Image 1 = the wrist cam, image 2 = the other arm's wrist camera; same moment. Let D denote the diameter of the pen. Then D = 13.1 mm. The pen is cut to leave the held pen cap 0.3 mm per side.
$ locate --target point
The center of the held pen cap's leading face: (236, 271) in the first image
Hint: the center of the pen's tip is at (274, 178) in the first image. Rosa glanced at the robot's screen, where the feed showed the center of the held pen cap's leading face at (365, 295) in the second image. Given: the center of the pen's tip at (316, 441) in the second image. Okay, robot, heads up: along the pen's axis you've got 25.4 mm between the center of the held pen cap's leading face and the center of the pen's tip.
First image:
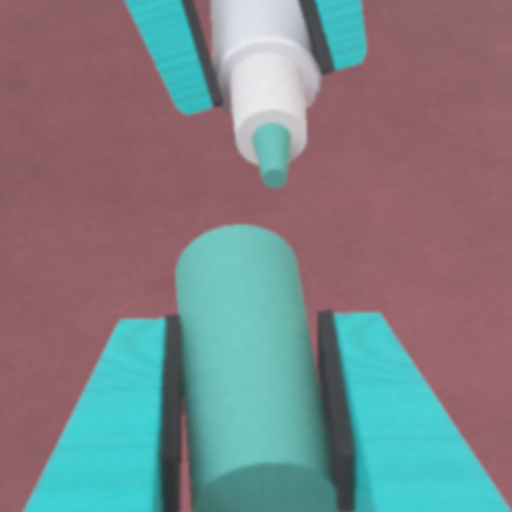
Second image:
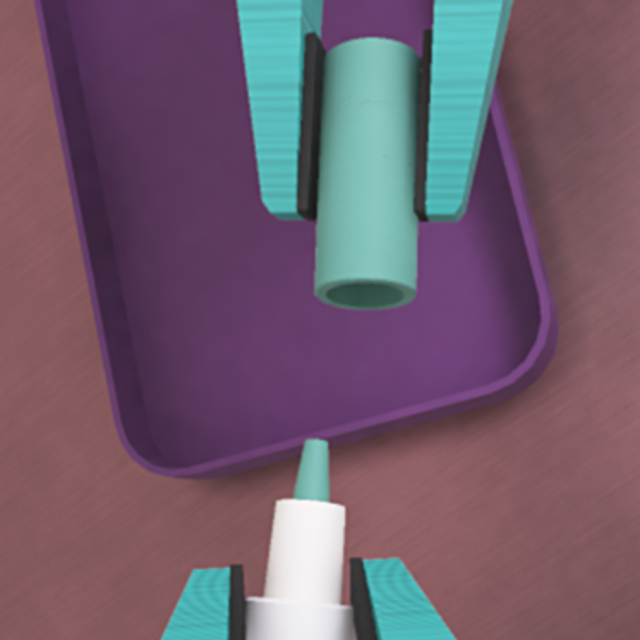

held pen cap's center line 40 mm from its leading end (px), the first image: (263, 492)
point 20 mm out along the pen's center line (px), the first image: (281, 260)
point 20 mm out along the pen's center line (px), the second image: (326, 329)
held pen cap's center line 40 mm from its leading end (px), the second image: (371, 79)
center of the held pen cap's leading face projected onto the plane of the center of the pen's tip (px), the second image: (352, 440)
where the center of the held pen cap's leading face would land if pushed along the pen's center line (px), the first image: (232, 164)
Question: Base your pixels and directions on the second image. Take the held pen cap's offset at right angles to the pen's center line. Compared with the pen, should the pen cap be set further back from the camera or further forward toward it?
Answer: Further back
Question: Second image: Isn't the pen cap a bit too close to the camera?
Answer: Yes
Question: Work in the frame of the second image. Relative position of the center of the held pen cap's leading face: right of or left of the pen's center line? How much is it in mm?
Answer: right, 6.2 mm
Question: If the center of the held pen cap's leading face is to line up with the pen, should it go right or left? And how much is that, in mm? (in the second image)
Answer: left, 6.2 mm
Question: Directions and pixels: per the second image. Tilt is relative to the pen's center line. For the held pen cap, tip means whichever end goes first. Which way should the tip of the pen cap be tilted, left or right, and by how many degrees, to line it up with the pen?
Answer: Left, 3 degrees
